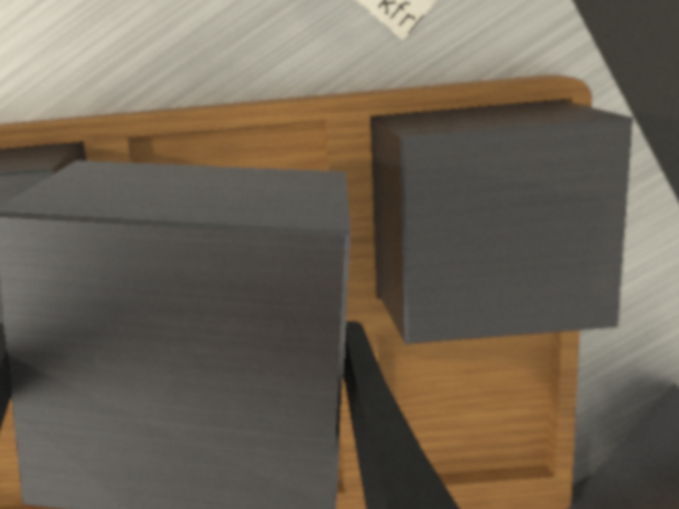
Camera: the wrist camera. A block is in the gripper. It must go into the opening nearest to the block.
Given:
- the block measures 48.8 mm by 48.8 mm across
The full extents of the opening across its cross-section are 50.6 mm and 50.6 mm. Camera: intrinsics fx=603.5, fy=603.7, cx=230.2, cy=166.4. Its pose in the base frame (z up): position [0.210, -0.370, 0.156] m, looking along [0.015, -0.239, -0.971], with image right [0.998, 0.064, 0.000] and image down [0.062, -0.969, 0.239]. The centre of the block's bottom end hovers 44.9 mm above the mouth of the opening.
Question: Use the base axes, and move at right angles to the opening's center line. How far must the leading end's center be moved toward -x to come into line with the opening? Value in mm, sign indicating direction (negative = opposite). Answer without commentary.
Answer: -5.4
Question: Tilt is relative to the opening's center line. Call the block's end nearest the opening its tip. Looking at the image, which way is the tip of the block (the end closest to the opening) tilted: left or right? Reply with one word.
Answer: right
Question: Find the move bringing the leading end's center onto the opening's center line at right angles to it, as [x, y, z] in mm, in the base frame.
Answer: [5.4, -1.8, 0.0]
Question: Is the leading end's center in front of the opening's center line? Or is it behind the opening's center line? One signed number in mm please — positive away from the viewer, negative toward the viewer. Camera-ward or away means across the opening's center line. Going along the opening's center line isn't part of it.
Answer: -2.0
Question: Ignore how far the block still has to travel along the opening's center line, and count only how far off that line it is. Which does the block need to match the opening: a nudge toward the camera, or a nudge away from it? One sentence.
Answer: It needs a nudge away from the camera.
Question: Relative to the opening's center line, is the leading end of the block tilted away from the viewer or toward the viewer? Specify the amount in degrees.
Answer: 1° toward
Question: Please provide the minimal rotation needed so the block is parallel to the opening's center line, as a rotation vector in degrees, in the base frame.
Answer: [-1, 9, 0]
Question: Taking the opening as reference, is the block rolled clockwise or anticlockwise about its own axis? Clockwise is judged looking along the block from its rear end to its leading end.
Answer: Clockwise
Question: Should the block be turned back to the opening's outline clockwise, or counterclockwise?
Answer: counterclockwise
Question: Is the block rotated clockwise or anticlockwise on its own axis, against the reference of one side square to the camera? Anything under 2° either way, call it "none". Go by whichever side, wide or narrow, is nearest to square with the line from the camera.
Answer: Anticlockwise
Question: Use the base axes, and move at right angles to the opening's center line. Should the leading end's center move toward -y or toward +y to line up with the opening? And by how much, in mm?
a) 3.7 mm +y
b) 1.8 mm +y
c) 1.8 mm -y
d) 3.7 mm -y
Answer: c
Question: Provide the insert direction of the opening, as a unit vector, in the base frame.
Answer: [0.00, 0.00, -1.00]
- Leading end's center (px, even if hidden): [208, 290]
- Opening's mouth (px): [234, 222]
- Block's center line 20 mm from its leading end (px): [183, 346]
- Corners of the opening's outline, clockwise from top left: [126, 137], [326, 119], [335, 303], [150, 318]
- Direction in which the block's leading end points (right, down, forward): [0.16, -0.25, 0.96]
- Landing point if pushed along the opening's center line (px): [214, 214]
